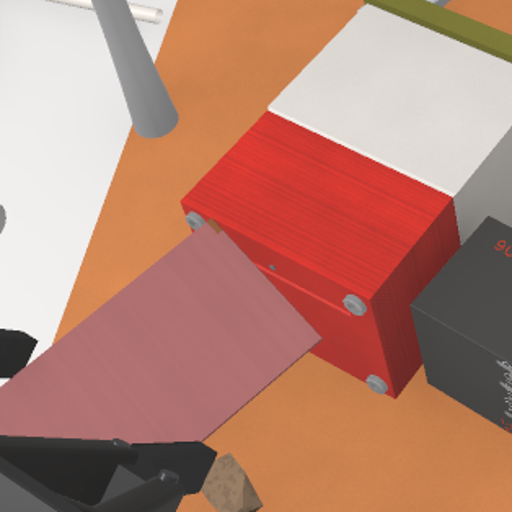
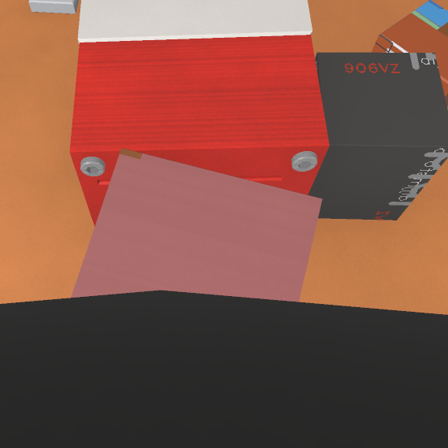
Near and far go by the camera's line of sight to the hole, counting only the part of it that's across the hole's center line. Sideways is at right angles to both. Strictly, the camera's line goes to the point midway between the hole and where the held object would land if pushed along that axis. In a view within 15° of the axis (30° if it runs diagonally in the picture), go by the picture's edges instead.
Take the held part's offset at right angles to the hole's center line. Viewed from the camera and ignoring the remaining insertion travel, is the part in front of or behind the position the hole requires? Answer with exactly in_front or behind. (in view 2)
in_front

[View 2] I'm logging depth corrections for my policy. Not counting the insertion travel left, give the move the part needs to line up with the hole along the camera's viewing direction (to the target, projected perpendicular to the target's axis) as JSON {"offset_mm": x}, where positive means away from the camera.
{"offset_mm": 15}

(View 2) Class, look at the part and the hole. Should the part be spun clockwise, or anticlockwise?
anticlockwise

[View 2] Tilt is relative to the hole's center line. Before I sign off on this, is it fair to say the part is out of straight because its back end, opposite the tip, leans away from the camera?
Yes

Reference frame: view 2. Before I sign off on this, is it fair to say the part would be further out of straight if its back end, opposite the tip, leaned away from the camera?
Yes

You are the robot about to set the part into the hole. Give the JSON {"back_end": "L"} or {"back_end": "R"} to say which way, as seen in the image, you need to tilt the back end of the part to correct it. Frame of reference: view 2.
{"back_end": "R"}

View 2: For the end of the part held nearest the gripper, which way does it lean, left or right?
left

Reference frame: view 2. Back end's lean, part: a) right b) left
b

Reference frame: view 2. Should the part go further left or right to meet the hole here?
left

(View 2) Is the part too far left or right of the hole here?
right
